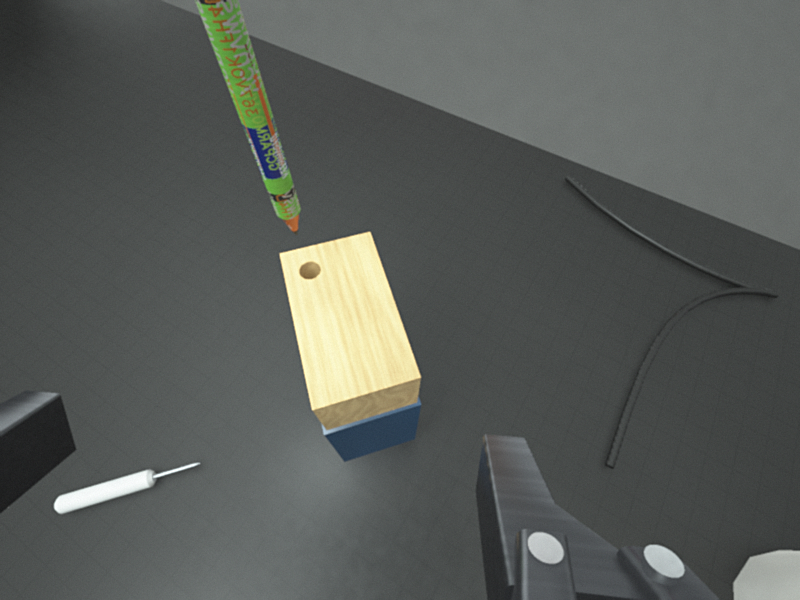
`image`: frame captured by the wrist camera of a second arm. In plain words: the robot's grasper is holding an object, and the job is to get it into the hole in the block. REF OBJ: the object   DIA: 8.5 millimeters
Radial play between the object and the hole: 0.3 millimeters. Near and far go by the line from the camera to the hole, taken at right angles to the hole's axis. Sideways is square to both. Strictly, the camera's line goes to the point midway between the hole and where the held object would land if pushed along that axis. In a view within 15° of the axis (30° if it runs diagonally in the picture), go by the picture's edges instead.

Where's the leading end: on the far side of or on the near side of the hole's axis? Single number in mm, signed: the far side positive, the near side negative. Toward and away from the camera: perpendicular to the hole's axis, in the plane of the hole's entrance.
2.0
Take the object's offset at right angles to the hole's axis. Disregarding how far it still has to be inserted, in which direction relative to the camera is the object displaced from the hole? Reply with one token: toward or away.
away
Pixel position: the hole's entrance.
(310,270)
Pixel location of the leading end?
(296,234)
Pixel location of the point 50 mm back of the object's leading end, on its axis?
(257,119)
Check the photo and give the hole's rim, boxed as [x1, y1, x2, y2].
[299, 261, 320, 279]
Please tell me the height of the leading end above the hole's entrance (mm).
22.0 mm
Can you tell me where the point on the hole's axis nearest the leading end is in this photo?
(299,237)
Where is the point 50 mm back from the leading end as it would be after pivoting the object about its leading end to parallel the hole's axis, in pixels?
(257,119)
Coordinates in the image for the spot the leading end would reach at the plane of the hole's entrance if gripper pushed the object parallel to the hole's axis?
(307,266)
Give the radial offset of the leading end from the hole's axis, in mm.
2.1 mm
